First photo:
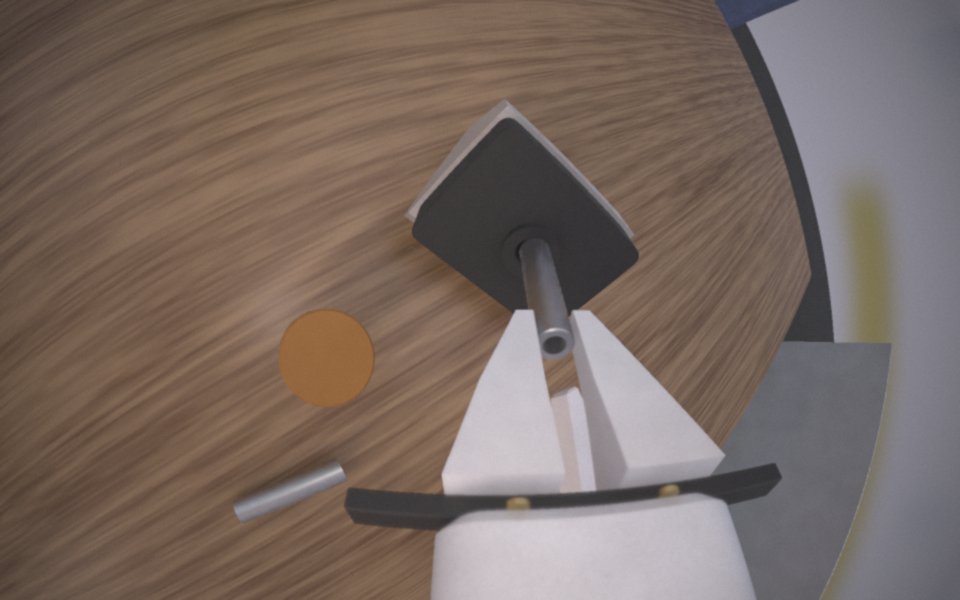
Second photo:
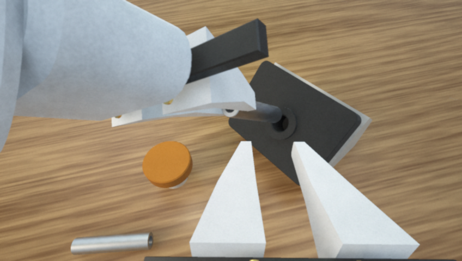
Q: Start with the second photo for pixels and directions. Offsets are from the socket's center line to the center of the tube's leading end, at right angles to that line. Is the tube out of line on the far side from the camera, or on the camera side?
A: On the far side from the camera, 2 mm.
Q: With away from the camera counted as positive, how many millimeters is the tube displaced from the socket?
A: 2 mm
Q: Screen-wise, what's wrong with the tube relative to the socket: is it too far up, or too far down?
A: It's too far up on the screen.
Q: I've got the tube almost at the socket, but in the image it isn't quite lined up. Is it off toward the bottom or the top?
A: top
